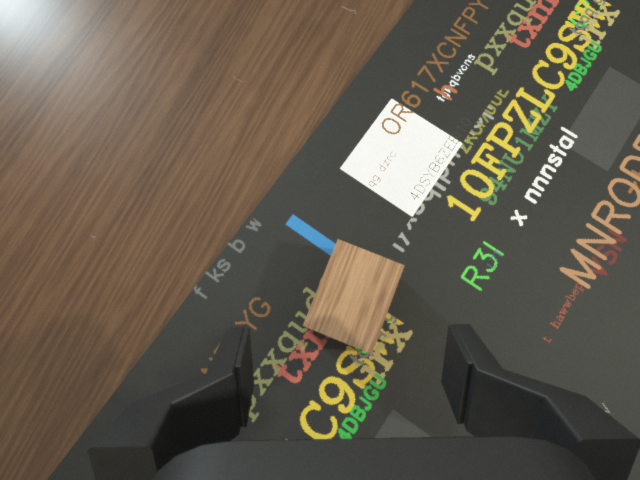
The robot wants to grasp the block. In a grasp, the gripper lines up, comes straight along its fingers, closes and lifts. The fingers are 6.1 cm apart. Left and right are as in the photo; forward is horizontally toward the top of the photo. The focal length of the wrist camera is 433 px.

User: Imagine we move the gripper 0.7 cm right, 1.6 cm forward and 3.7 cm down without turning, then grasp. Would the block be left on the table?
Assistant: No
